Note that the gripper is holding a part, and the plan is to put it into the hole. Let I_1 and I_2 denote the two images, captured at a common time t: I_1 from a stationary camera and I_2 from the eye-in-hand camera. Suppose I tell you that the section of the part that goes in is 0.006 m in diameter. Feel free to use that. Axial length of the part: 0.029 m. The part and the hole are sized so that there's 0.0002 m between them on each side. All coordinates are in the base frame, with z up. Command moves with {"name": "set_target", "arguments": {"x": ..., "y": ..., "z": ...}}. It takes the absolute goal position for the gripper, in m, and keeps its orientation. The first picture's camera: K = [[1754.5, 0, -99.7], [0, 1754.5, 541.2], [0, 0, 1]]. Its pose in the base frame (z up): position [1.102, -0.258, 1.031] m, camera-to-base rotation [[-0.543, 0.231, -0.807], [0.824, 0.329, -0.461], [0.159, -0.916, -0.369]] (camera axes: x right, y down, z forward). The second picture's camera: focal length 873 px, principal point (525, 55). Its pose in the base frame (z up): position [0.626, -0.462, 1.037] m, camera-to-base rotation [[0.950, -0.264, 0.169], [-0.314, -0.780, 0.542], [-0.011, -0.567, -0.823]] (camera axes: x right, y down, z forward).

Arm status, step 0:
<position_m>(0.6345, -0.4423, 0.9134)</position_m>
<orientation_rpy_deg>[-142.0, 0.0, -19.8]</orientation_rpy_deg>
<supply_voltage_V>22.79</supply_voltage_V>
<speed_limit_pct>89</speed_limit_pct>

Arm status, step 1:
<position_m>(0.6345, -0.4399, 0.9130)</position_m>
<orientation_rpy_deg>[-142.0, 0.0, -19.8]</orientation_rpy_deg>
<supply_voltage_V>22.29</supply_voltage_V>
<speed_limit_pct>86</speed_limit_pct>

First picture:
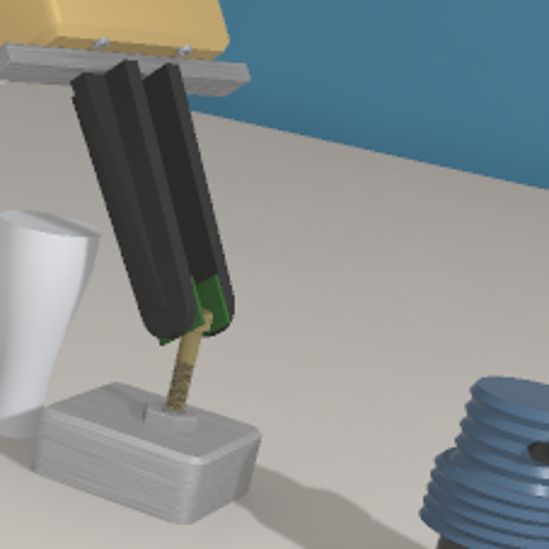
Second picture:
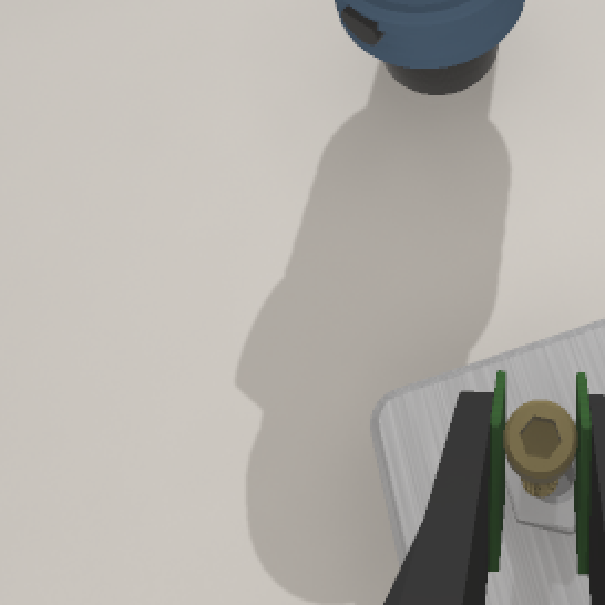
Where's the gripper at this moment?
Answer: (0.6345, -0.4399, 0.9130)
